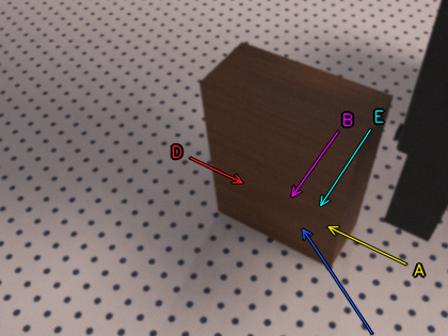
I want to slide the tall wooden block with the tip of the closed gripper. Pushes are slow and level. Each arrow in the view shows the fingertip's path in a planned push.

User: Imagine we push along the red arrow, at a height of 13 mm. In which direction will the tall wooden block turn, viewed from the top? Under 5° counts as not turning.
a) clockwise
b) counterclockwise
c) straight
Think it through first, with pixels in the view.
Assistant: The push goes from (190, 158) to (241, 182).
In the view, it goes mostly right.
The center of mass is at (289, 164). Projected to the push's height, it's at (287, 201).
The push's line passes through the center of mass.
Pushing right, through the center of mass, slides it with almost no turn.
Answer: c
